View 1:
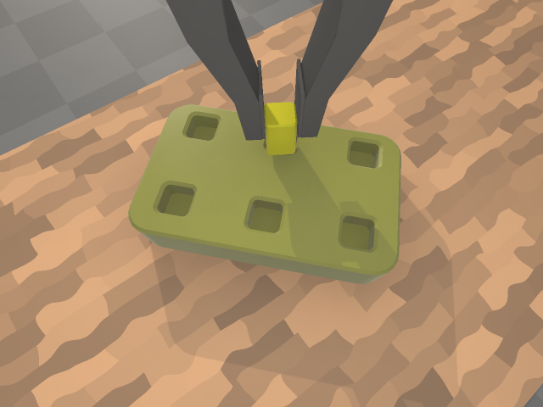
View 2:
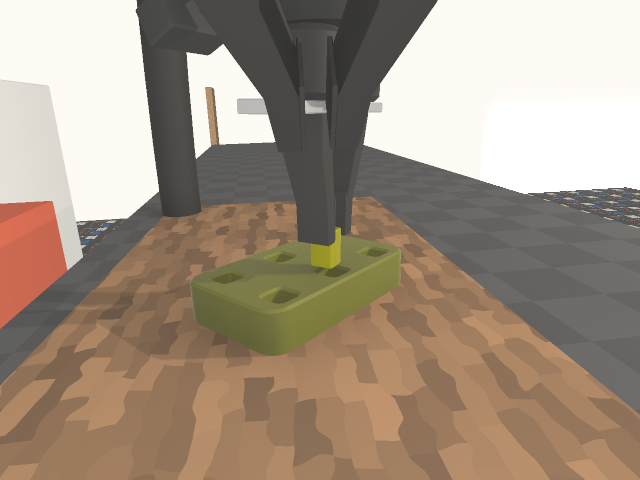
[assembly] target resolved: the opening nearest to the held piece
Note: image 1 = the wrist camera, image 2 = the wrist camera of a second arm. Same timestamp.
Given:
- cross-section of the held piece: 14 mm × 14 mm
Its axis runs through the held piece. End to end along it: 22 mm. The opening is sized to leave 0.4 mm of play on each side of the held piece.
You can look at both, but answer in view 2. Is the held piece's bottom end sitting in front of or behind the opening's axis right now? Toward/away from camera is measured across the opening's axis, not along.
Behind
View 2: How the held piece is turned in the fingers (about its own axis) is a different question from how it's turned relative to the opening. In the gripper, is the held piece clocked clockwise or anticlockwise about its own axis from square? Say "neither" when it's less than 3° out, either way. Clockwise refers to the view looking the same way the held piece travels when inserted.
neither
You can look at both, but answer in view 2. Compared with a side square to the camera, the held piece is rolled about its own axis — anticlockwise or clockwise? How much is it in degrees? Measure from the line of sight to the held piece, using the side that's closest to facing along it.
25° clockwise
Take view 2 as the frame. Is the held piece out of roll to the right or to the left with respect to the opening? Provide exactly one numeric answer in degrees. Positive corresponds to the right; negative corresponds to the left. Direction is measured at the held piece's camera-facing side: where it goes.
14
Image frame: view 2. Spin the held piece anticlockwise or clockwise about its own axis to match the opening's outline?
Clockwise
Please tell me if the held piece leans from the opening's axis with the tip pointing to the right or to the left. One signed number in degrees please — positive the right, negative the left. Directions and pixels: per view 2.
-2
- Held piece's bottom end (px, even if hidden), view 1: [280, 143]
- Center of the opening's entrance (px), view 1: [282, 139]
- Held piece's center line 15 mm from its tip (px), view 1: [280, 123]
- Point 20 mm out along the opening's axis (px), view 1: [283, 112]
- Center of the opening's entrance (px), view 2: [332, 270]
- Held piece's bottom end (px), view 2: [325, 264]
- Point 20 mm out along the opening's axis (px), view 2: [331, 237]
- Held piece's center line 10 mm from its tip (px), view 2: [326, 248]
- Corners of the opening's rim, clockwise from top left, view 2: [314, 271], [330, 264], [350, 269], [334, 277]
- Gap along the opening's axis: 3 mm
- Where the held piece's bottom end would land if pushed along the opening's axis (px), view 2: [325, 268]
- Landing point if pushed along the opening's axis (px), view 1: [280, 147]
